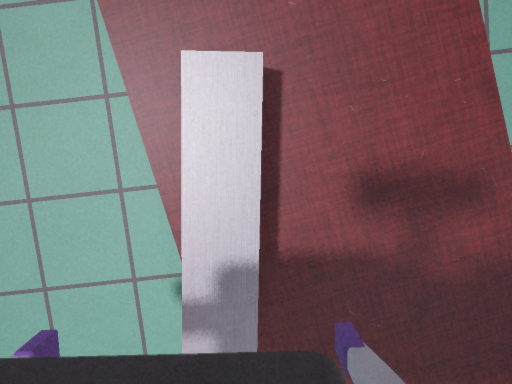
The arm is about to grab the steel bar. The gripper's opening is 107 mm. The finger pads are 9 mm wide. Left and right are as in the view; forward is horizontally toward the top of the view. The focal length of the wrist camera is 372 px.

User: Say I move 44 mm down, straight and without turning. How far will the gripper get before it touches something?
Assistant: All the way

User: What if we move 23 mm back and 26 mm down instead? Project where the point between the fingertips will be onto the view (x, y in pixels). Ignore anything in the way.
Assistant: (206, 357)
